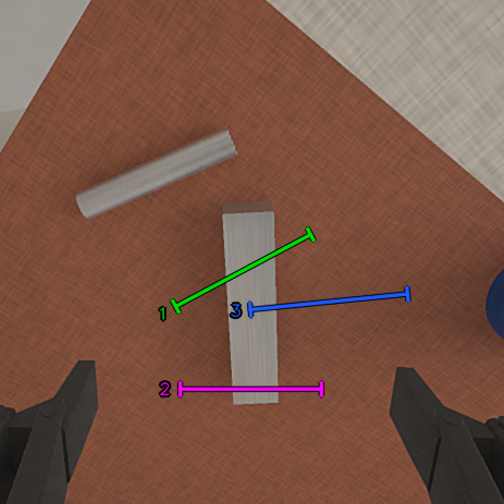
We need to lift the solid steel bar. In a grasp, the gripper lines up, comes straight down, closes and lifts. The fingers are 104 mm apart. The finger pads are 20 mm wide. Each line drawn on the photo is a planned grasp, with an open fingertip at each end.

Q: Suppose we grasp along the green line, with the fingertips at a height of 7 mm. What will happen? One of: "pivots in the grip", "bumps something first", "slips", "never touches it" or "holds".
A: pivots in the grip
